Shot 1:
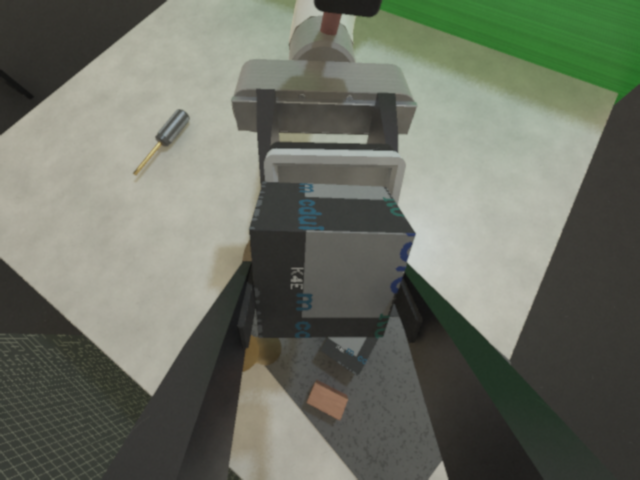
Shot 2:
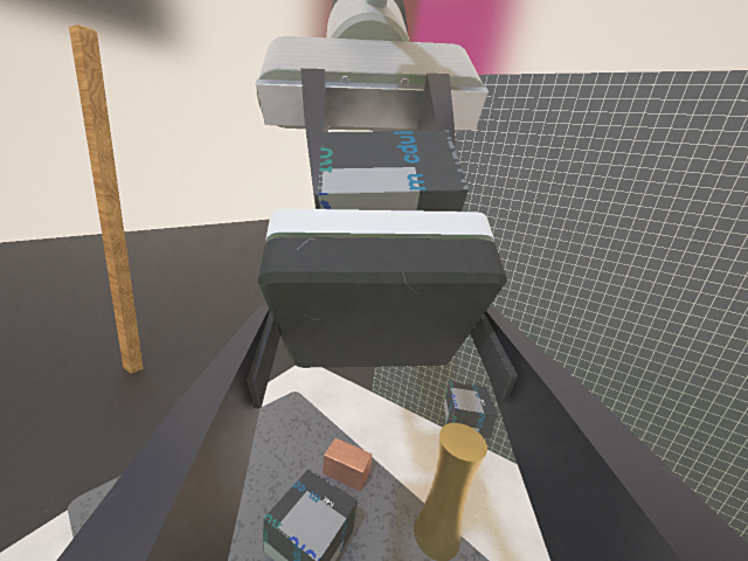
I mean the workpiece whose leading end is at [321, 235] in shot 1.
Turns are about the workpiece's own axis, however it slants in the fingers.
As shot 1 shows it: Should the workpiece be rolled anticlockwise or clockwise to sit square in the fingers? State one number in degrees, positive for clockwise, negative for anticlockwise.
-2

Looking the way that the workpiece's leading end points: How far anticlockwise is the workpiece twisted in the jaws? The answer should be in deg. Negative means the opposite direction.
-2

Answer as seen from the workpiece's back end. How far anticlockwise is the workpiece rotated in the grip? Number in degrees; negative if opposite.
-2
